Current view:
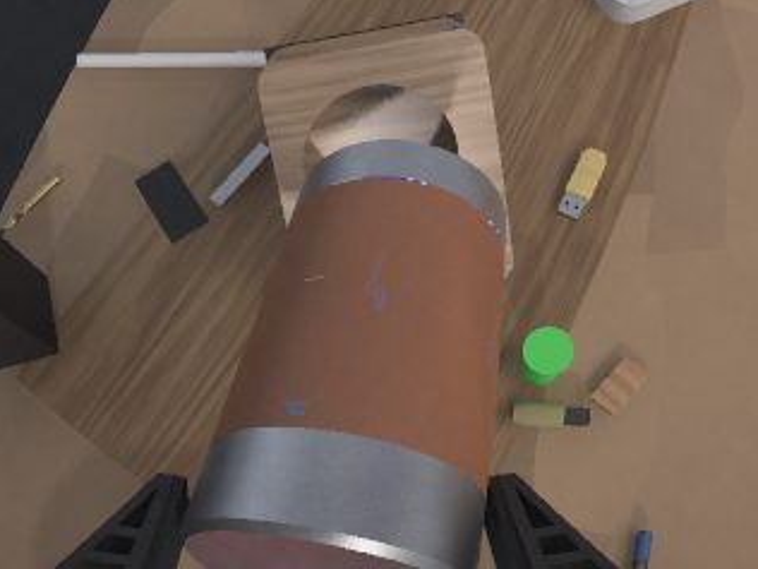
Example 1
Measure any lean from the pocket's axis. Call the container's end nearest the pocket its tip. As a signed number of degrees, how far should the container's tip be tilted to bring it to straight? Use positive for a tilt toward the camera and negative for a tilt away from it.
-22°
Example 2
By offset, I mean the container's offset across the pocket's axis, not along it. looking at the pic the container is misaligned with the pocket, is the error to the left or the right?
to the right
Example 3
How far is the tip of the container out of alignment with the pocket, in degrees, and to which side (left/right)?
17 degrees, right
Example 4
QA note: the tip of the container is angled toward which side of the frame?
Right
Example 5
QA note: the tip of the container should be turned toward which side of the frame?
Left
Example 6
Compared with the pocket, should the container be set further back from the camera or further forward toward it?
Further back
